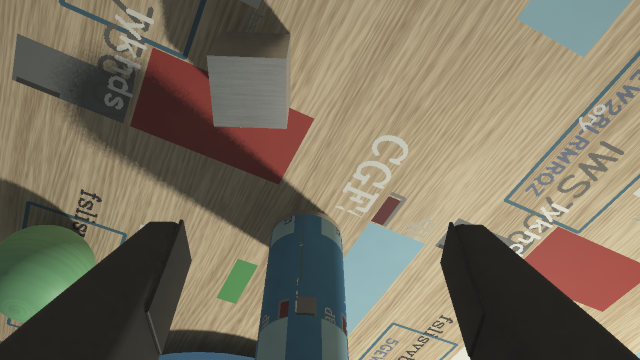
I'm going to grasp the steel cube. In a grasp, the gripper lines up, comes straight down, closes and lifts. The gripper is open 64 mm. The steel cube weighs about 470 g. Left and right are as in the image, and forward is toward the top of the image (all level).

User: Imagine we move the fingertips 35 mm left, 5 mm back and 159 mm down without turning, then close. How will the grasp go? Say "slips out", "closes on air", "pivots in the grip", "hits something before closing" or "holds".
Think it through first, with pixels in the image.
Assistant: Open fingertips: (195, 46) and (313, 48)
Their height above the table: 14 mm
Way in: clear.
The fingers overlap it by 25 mm from their tips.
Width at the pads: 38 mm
Once gripped, the pads press on it head-on.
Weight: about 470 g
Center of mass: (253, 79), 17 mm horizontally from the middle of where it's gripped
The pads can hold that.
Answer: holds
